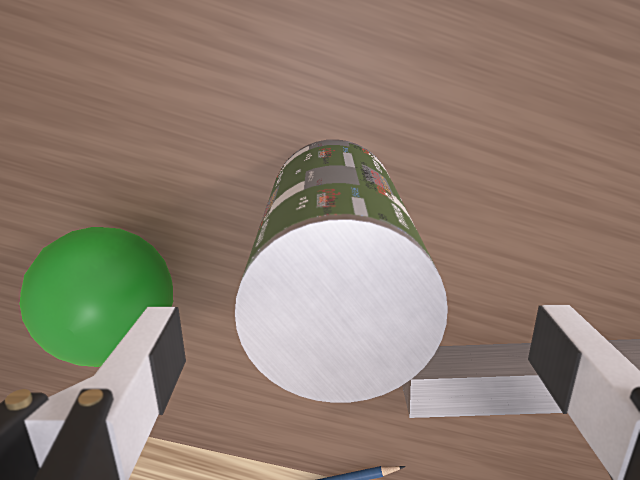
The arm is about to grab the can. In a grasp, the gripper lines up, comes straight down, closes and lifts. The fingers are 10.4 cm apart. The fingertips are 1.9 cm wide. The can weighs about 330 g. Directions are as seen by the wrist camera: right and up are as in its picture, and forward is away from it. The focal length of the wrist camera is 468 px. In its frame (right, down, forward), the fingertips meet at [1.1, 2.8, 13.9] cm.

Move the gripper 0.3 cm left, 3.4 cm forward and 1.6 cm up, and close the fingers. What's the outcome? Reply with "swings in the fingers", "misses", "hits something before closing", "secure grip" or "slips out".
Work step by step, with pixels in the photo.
Open fingertips: [200, 273] and [482, 271]
Their height above the table: 9.2 cm
Way in: clear.
The fingers overlap it by 3.0 cm from their tips.
Width at the pads: 6.5 cm
Once gripped, the pads press on it head-on.
Weight: about 330 g
Center of mass: [335, 242], 0.1 cm horizontally from the middle of where it's gripped
The pads can hold that.
Answer: secure grip
